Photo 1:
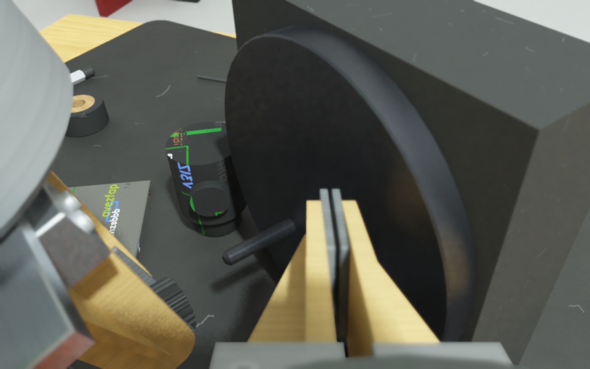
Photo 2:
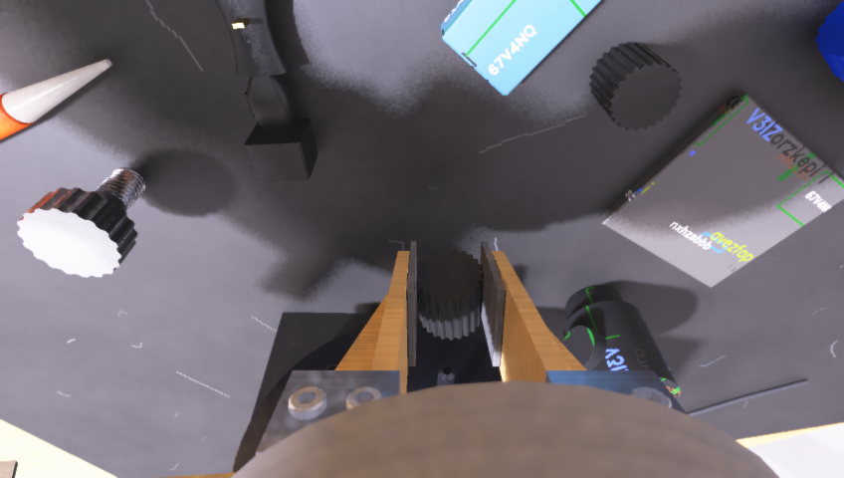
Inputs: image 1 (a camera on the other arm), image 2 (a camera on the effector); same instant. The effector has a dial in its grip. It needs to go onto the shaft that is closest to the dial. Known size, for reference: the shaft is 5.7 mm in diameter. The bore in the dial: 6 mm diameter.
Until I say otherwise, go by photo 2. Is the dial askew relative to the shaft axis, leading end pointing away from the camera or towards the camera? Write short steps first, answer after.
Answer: If it were straight, the dial would be seen about 41° from end-on
It's seen about 36° from end-on
Its back end leans 41 - 36 = 5° towards the camera, so its leading end points away from the camera
Answer: Away
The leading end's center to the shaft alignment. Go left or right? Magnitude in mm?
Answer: Right, 1.4 mm
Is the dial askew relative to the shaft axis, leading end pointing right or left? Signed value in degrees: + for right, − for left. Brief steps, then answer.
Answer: Leading end at [450, 312]
10 mm back along its center line: [449, 293]
If it were straight, that would be at [453, 292]
The difference has a component of 3.7 px left
At about 3.19 px/mm, that's 3.7 / 3.19 = 1.2 mm
Its back end leans asin(1.2 / 10) = 7° that way, so its leading end points right
Answer: 7
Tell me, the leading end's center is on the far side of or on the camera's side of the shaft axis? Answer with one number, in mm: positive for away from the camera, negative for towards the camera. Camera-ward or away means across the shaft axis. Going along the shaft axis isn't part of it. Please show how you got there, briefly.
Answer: Photo 2: leading end at [450, 312], shaft at [447, 370]
Photo 1: leading end at [179, 302], shaft at [224, 260]
Let g be the gap along the axis, d the offset away from photo 2's camera, and s the offset to the right in photo 2
s ≈ -1.4 mm
In photo 2 it looks 18.3 mm out along the axis: 0.55 g + 0.83 d + 0.01 s = 18.3
In photo 1 it looks 20.3 mm out along the axis: 0.97 g + 0.21 d + 0.12 s = 20.3
Solving: g = 19.1 mm, d = 9.4 mm
Answer: 9.4
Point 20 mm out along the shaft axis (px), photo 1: [172, 287]
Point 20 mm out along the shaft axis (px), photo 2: [452, 334]
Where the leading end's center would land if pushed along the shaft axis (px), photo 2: [446, 347]
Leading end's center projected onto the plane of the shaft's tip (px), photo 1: [227, 276]
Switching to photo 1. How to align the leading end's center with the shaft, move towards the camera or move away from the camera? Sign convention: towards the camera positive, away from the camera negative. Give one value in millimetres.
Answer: 7.4
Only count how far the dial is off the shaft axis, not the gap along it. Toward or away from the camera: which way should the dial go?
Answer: Toward the camera
